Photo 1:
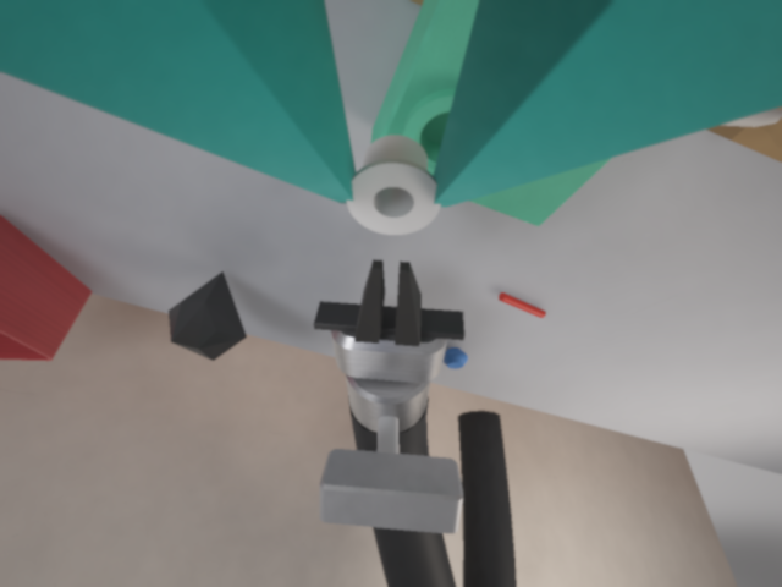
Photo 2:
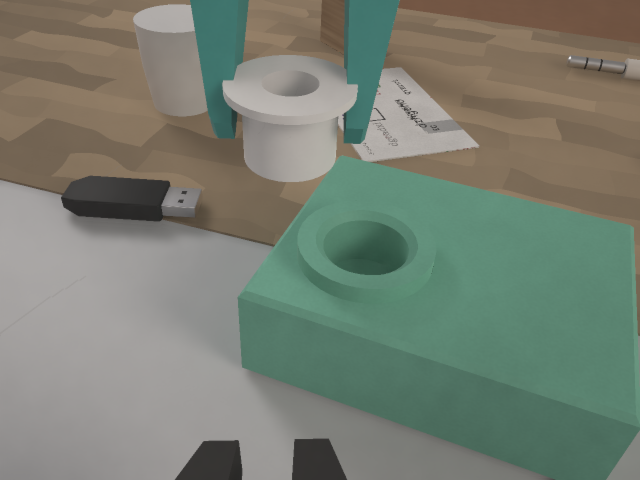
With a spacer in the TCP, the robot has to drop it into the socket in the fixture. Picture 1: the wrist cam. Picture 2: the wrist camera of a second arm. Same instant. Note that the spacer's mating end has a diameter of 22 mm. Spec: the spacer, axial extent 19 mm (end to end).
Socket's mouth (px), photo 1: [448, 142]
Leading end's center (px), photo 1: [395, 164]
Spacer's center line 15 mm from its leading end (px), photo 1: [394, 194]
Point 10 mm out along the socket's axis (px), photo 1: [450, 158]
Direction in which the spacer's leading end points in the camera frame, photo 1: [0.04, -0.84, 0.54]
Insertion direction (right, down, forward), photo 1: [0.03, -0.83, 0.56]
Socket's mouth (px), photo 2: [366, 240]
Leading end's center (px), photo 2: [290, 155]
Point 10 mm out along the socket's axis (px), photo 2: [370, 209]
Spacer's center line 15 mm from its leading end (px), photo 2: [290, 98]
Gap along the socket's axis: 21.3 mm
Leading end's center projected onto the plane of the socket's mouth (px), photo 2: [289, 225]
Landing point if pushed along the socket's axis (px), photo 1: [396, 128]
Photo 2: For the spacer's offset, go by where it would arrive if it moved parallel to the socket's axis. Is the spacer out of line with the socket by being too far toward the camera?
No
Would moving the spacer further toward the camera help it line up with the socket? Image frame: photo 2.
Yes
